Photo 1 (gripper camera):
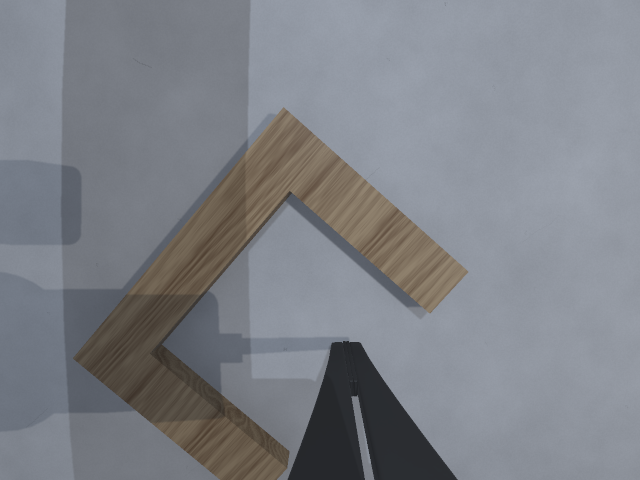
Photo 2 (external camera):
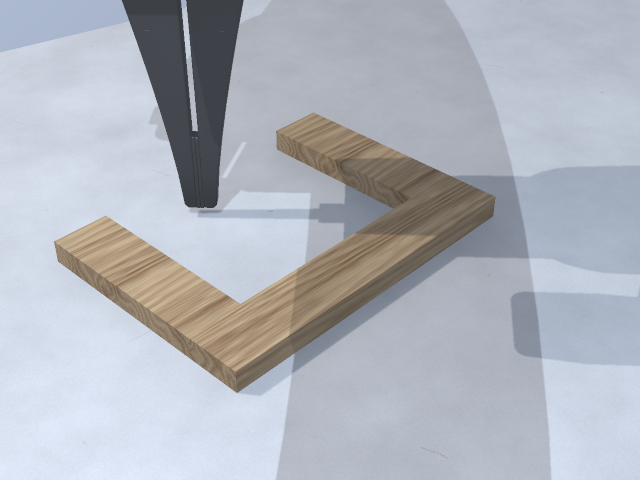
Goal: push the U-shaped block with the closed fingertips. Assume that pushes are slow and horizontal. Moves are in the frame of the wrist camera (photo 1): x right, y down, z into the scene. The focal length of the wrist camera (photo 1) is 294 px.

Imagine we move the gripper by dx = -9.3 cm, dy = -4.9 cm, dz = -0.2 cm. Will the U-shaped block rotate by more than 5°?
No
